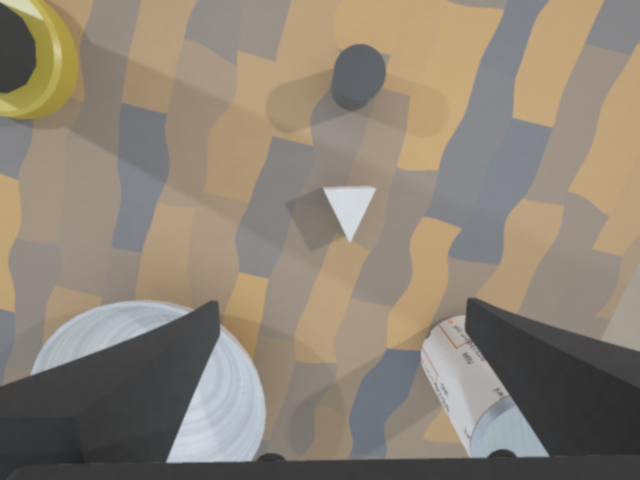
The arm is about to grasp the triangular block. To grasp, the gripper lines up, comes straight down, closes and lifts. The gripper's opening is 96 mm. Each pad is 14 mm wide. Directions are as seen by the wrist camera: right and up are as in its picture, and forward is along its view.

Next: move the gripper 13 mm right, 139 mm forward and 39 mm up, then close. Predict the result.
It's held firmly, and lifts cleanly.

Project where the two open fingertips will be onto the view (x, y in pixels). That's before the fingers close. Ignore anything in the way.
[286, 228] and [407, 227]

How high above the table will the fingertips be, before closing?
15 mm

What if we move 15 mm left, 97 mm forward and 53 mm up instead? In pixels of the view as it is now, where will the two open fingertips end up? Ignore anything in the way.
[239, 205] and [381, 204]

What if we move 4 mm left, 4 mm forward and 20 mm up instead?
[212, 264] and [451, 262]
